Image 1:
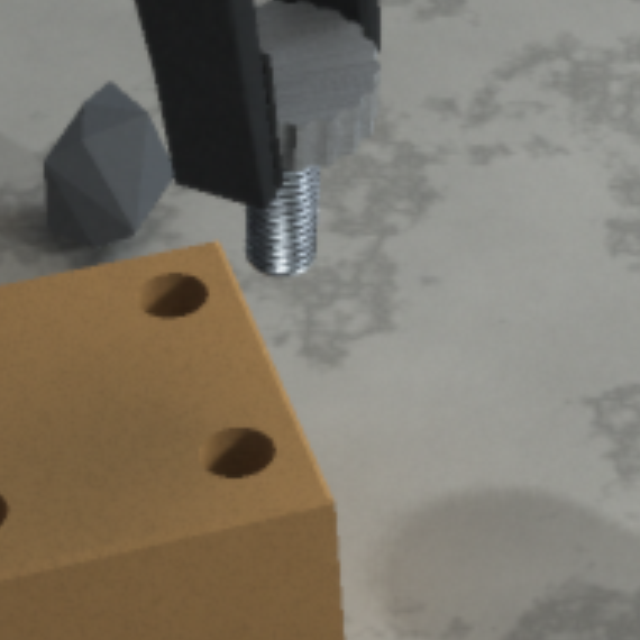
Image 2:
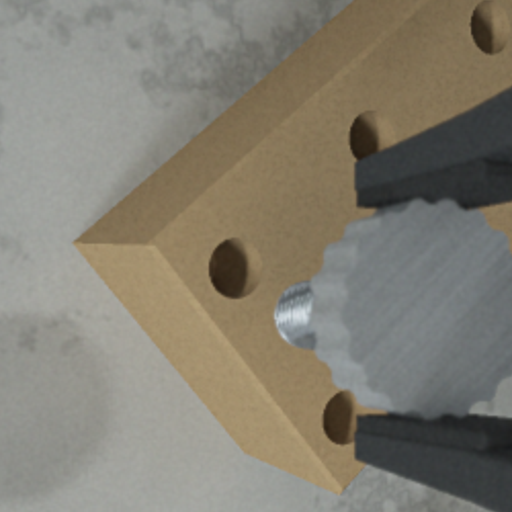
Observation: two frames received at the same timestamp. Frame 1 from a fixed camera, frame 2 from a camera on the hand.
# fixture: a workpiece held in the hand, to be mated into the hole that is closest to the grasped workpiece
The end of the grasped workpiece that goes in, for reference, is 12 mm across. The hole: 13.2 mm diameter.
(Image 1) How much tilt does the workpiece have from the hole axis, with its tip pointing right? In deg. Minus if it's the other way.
-4
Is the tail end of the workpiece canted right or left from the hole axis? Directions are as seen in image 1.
right
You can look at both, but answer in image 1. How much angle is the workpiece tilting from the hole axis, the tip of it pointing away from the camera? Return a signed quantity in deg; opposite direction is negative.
9
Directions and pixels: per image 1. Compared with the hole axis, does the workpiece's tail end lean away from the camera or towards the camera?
towards
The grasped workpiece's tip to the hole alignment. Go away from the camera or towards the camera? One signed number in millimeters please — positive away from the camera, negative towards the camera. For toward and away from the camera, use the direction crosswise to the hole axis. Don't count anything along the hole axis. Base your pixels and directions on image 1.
-2.1
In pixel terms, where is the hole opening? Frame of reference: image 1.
[236, 452]
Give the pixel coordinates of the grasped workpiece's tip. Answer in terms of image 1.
[280, 253]
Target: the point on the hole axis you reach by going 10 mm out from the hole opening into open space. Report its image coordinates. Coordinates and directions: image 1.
[232, 408]
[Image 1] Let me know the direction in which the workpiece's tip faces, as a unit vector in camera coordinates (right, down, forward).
[-0.11, 0.65, 0.76]
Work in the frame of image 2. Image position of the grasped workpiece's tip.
[304, 315]
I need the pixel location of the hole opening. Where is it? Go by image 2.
[236, 268]
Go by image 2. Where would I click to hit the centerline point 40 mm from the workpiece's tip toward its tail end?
[430, 309]
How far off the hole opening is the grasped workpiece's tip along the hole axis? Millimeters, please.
40.3 mm
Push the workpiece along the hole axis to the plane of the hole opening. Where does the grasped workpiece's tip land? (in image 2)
[202, 300]
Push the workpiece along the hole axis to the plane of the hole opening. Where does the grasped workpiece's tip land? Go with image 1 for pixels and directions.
[295, 439]
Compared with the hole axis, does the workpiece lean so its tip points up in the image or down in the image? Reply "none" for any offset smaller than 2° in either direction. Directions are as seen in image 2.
down
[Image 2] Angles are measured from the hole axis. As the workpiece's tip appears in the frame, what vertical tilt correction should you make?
Tip tilted up
